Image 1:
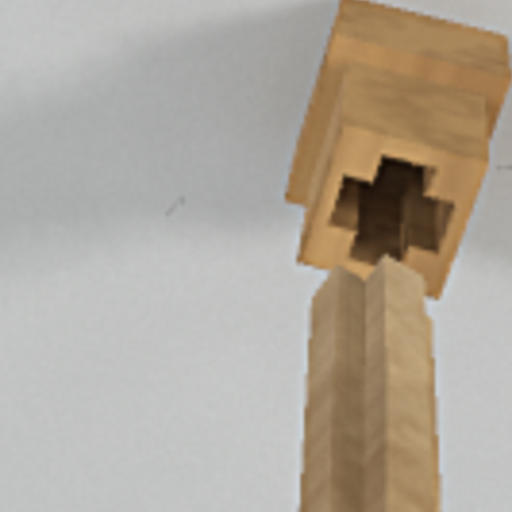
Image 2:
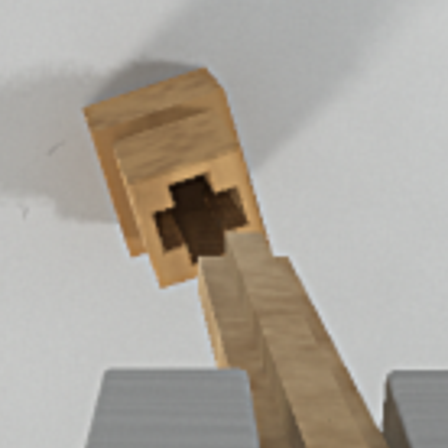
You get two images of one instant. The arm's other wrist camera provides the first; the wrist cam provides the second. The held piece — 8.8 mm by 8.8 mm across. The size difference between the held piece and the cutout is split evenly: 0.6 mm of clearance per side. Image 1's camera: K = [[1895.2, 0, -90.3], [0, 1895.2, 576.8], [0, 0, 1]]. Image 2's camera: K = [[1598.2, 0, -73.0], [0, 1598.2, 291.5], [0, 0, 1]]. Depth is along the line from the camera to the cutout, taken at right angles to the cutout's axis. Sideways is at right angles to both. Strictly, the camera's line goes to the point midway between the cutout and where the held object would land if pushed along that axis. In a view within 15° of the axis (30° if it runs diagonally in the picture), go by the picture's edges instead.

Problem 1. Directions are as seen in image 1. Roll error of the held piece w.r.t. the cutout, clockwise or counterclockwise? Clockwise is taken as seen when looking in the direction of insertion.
clockwise
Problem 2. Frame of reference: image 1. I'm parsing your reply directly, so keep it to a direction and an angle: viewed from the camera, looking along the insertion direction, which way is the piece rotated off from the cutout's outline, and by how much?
clockwise 17°
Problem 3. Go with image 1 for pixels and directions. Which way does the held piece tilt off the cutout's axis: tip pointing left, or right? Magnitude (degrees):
left, 2 degrees
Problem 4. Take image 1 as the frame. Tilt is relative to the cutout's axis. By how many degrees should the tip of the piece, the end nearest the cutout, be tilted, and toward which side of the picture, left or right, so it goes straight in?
2° to the right
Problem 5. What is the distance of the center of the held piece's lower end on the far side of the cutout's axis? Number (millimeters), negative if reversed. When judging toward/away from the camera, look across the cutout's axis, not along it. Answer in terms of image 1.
-0.3
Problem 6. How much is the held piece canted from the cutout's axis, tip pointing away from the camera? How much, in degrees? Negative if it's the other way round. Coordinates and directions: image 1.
-6
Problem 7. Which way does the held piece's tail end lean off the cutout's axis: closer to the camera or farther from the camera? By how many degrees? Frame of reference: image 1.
farther, 6 degrees
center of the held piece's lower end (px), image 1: (371, 306)
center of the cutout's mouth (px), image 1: (390, 215)
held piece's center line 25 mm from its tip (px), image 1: (370, 477)
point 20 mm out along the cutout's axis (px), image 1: (385, 298)
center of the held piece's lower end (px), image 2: (242, 273)
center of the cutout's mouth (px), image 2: (200, 219)
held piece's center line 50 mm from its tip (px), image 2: (303, 434)
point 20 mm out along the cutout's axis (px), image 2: (228, 270)
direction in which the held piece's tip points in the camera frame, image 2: [0.11, -0.23, 0.97]
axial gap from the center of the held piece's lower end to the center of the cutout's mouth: 22.4 mm
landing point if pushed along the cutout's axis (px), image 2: (210, 216)
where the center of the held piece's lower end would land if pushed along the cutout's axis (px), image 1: (378, 212)
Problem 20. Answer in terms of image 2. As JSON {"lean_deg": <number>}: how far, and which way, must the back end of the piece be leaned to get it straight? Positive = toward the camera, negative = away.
{"lean_deg": -6}
